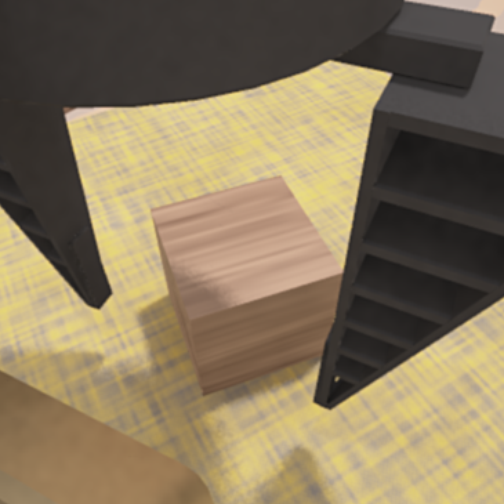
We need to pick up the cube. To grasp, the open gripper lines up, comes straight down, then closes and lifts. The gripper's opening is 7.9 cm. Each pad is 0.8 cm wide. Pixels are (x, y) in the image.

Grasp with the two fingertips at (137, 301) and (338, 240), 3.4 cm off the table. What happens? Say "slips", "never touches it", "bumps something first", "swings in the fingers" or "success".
success
